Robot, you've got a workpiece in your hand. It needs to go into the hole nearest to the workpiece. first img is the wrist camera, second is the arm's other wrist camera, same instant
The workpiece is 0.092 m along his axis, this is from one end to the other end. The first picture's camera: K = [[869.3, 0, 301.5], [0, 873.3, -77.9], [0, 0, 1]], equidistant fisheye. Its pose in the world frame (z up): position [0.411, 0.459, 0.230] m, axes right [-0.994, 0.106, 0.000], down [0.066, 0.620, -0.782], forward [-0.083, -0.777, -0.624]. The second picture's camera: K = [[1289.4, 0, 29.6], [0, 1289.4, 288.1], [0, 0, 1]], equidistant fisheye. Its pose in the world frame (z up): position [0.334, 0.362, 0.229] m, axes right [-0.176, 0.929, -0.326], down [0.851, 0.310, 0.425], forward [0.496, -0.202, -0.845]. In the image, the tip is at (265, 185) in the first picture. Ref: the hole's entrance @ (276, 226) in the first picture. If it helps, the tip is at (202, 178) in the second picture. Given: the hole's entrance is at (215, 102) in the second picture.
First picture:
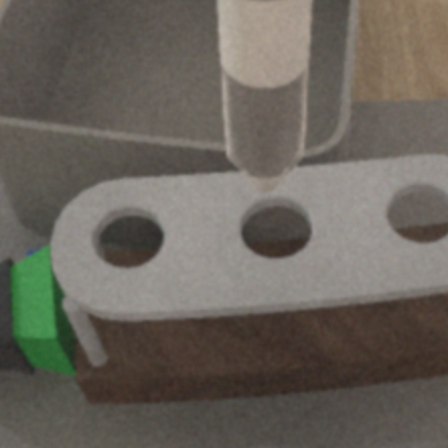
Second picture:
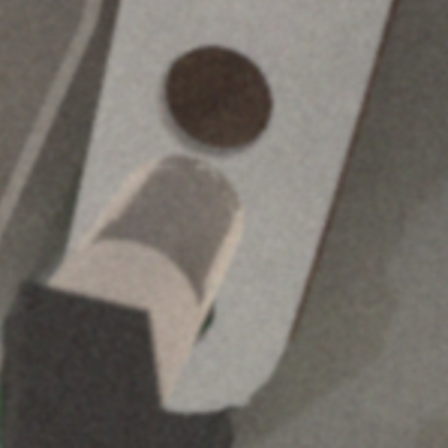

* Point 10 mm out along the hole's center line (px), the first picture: (275, 206)
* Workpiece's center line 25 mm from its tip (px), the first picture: (265, 119)
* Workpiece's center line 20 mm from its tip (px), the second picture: (172, 228)
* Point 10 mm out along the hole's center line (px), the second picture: (202, 121)
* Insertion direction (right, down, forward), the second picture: [0.33, -0.42, 0.84]
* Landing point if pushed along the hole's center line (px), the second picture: (235, 122)
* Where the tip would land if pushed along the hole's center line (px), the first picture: (268, 240)
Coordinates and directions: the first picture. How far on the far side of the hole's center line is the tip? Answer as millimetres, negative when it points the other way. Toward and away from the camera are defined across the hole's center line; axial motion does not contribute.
-4.2
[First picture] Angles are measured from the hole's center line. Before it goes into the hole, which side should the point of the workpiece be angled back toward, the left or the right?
It should be angled back toward the right.
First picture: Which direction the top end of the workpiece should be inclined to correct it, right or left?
It should be inclined to the left.
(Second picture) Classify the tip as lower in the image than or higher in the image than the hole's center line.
Lower
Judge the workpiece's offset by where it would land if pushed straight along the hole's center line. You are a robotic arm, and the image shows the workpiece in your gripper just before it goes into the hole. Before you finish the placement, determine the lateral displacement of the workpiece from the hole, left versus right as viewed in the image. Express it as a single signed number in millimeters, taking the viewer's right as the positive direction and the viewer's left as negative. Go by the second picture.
+3.6 mm
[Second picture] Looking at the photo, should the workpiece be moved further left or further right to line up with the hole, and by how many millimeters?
Further left, 3.6 mm
